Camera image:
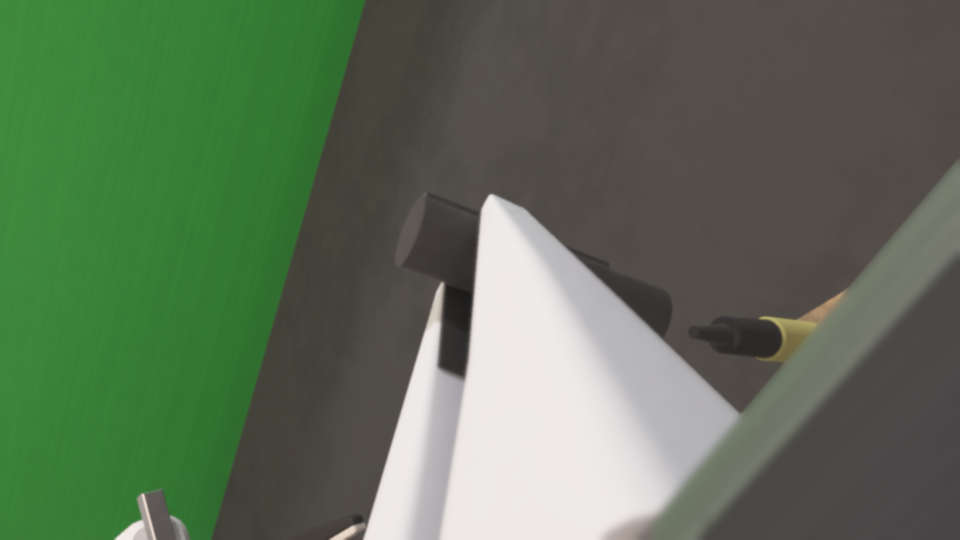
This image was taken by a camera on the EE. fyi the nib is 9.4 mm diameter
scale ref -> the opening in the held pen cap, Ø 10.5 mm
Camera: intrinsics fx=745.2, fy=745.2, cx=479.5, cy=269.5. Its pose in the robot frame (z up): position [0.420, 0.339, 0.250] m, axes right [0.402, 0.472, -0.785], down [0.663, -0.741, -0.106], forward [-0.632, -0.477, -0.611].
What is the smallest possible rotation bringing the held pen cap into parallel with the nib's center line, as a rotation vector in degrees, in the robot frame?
[-2, 22, 0]
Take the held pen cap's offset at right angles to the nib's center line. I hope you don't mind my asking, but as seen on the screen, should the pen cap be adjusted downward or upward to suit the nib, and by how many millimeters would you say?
Downward, 2 mm
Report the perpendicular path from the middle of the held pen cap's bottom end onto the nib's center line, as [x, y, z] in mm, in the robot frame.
[1.3, -1.1, 0.0]
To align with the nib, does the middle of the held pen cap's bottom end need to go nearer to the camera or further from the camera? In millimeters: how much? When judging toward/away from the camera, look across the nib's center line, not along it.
0 mm
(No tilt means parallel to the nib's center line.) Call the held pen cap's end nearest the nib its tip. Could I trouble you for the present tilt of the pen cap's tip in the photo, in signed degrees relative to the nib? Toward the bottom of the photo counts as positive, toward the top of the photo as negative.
+13°
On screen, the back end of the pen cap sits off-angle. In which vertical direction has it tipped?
Up
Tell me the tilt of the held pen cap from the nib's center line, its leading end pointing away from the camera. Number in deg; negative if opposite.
-18
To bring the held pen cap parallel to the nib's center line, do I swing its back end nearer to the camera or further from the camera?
nearer
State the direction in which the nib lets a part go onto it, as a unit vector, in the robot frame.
[0.00, 0.00, -1.00]
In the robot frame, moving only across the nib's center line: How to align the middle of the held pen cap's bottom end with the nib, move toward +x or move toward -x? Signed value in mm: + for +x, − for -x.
1
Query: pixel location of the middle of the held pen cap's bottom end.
(651, 320)
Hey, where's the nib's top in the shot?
(693, 332)
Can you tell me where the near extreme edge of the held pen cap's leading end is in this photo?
(671, 319)
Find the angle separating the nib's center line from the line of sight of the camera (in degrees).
36
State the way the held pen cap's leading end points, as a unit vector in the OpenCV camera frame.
[0.89, 0.32, 0.32]
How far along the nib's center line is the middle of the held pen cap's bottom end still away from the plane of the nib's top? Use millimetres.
14 mm
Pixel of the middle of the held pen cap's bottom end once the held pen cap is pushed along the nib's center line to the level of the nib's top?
(693, 324)
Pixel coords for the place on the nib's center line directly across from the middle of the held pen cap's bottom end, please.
(652, 328)
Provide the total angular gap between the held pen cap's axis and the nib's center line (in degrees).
22
